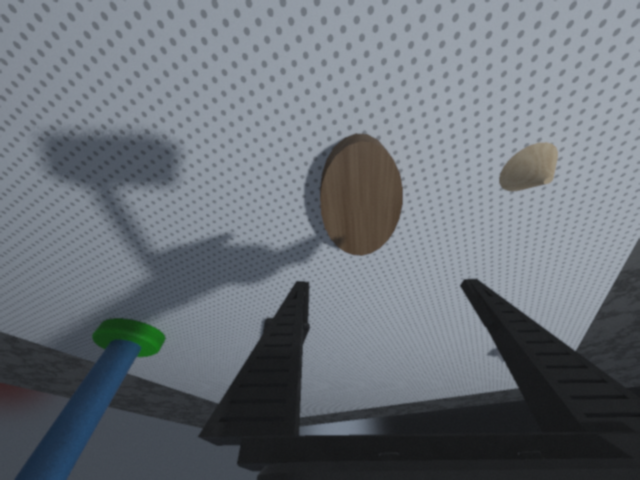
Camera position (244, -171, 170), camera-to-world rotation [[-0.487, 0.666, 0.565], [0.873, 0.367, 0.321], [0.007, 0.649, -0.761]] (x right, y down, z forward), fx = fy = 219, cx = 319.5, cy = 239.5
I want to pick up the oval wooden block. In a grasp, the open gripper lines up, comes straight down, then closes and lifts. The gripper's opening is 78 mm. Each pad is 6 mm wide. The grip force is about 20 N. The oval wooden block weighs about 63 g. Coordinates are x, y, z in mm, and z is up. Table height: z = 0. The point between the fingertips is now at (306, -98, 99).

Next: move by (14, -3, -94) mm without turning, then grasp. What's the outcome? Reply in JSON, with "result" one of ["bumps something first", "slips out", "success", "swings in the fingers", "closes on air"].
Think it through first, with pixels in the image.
Open fingertips: (302, 205) and (392, 204)
Their height above the table: 5 mm
Way in: a finger hits the oval wooden block at (398, 215).
Answer: {"result": "bumps something first"}

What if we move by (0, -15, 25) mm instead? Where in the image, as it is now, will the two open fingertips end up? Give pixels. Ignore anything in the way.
(275, 323) and (467, 320)

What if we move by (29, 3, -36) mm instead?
(295, 266) and (404, 265)
